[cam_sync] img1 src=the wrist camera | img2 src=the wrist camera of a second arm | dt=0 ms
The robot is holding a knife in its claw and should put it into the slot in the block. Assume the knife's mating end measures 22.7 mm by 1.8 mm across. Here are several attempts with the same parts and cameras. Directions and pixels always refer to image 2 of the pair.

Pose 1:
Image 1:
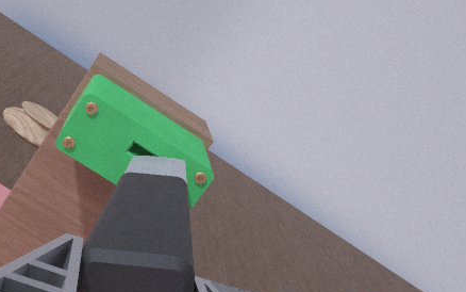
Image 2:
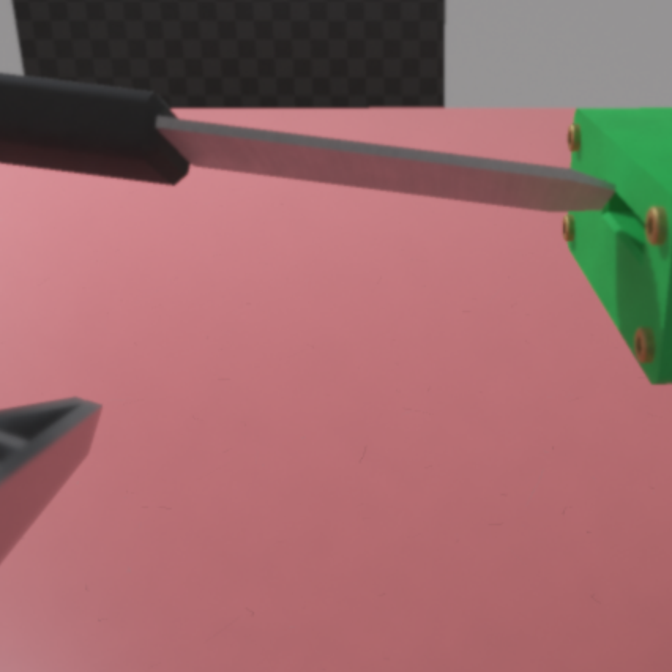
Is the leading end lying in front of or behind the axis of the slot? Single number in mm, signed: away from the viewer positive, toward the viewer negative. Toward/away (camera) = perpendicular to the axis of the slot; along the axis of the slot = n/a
-1.0
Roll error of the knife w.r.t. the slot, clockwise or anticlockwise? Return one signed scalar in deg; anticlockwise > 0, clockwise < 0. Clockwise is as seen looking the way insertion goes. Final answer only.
29
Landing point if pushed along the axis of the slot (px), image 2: (623, 197)
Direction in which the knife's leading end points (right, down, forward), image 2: [0.99, 0.13, -0.02]
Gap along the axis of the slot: 2.6 mm

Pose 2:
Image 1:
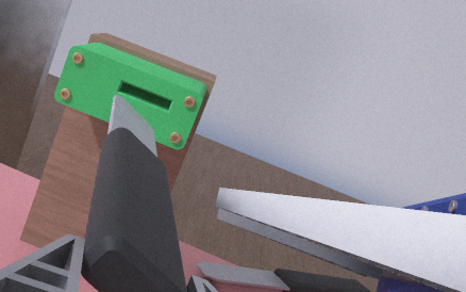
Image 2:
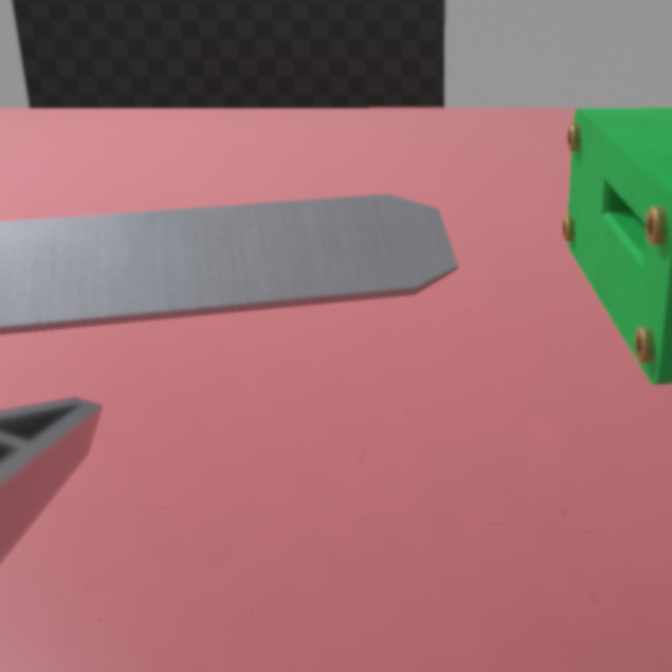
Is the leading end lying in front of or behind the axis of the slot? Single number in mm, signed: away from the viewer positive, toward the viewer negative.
0.9
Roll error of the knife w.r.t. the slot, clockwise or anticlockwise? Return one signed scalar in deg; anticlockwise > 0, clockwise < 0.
-25
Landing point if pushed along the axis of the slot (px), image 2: (620, 235)
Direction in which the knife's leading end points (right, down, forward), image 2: [0.97, -0.10, 0.22]
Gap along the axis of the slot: 29.2 mm
